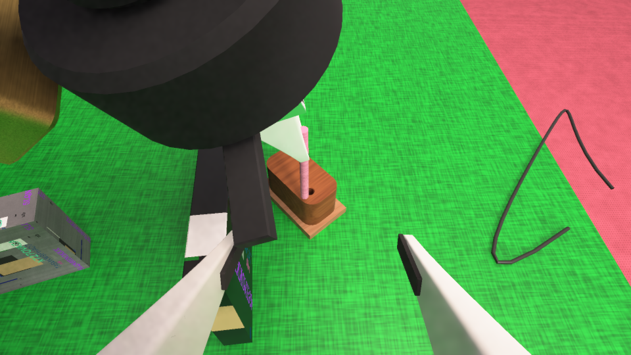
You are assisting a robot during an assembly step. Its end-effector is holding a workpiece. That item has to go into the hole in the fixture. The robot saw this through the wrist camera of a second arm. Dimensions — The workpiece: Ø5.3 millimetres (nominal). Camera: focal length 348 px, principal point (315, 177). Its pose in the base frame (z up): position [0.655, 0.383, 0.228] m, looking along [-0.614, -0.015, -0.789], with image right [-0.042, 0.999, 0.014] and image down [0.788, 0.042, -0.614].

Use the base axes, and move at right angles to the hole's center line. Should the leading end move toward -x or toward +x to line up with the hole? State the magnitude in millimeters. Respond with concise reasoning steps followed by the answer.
Move to the right ≈ 3.4 mm, along [-0.06, 1.00, 0.00]
Move further from the camera ≈ 7.0 mm, along [-1.00, -0.06, 0.00]
x: 3.4 × -0.06 + 7.0 × -1.0 = -7.2 mm
Final answer: 7.2 mm -x
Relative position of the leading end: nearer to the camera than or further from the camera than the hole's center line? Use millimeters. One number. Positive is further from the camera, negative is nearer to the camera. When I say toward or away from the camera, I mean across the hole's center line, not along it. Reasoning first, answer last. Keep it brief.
Leading end at (304, 196), hole at (309, 191)
Gap along the axis ≈ 4.1 mm
Pushed straight in, it lands at (304, 199)
Its miss has a component of 8.4 px nearer to the camera
Scale that way ≈ 1.21 px/mm
Offset = 8.4 / 1.21 = 6.9 mm
Final answer: -6.9
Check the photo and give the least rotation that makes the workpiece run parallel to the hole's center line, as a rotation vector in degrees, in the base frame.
[0, 0, 0]
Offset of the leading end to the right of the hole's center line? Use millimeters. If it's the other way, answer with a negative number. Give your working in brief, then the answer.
Leading end at (304, 196), hole at (309, 191)
Gap along the axis ≈ 4.1 mm
Pushed straight in, it lands at (304, 199)
Its miss has a component of 5.0 px to the left
Scale that way ≈ 1.47 px/mm
Offset = 5.0 / 1.47 = 3.4 mm
Final answer: -3.4
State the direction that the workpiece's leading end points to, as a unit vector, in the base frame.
[0.00, 0.00, -1.00]
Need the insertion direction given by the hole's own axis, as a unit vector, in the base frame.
[0.00, 0.00, -1.00]
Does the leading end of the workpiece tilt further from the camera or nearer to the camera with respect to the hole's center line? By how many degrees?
0°
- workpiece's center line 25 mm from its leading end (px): (304, 172)
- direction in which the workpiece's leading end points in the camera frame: [-0.01, 0.61, 0.79]
